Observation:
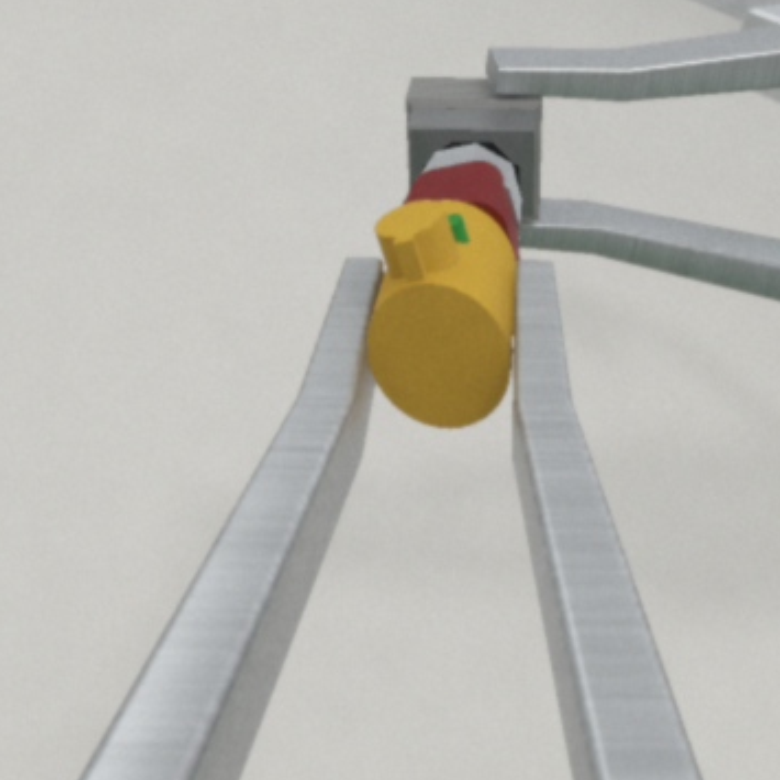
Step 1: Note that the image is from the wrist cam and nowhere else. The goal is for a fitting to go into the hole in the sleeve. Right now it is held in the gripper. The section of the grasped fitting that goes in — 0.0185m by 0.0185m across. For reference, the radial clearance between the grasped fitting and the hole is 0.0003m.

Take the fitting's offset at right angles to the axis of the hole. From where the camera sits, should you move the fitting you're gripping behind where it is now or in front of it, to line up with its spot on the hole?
Behind

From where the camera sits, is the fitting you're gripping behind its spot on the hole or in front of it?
In front

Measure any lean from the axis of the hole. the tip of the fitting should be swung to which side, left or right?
left

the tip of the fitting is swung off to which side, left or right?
right

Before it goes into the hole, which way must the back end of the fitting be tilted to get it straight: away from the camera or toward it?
The back end must be tilted 2° away from the camera.

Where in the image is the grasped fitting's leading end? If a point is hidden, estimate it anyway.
[469, 189]

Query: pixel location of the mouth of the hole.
[471, 185]

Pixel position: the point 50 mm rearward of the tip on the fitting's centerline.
[441, 345]

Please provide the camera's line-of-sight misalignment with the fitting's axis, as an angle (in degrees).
27°

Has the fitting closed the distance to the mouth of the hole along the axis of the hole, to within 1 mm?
No

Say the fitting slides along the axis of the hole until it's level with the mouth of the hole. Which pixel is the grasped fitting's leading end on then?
[471, 164]

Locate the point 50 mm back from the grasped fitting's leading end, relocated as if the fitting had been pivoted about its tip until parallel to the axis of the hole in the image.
[450, 355]
